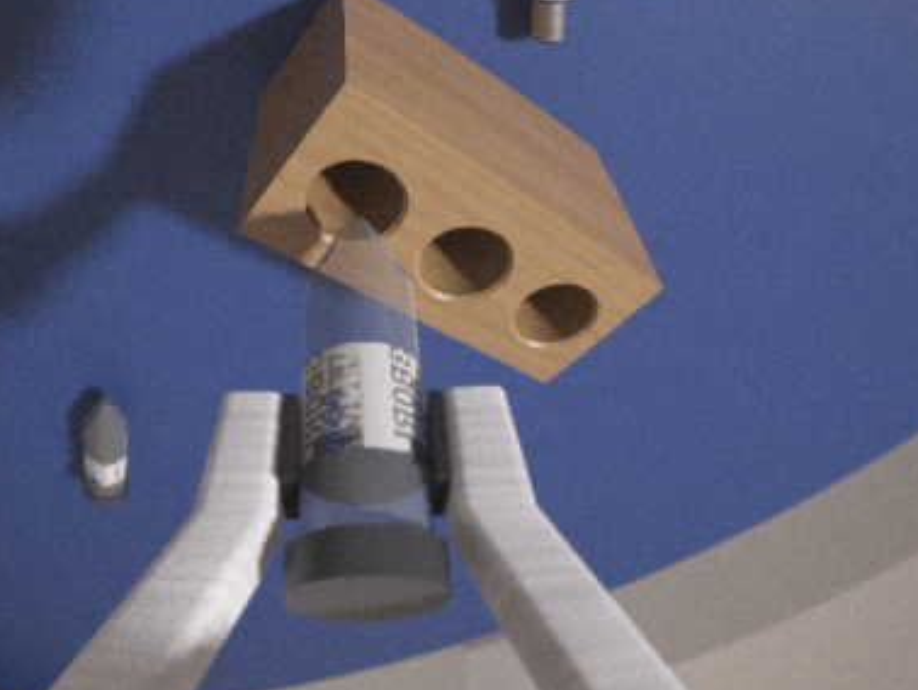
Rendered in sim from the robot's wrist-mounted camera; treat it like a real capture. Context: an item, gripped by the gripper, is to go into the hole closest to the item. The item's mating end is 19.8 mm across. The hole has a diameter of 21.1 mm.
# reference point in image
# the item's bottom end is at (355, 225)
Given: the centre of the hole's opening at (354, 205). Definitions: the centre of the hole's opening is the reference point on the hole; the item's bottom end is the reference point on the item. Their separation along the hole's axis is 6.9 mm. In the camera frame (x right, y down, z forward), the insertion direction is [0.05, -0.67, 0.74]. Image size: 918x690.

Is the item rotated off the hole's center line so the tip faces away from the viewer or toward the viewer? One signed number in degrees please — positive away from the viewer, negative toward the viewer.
-4
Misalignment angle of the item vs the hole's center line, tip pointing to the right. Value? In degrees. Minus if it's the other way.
-1
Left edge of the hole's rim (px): (304, 206)
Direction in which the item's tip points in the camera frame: [0.03, -0.73, 0.69]
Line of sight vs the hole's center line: 37 degrees
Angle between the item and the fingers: 4 degrees
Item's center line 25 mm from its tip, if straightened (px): (358, 314)
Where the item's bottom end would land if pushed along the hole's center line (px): (355, 205)
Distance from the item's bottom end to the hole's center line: 0.3 mm
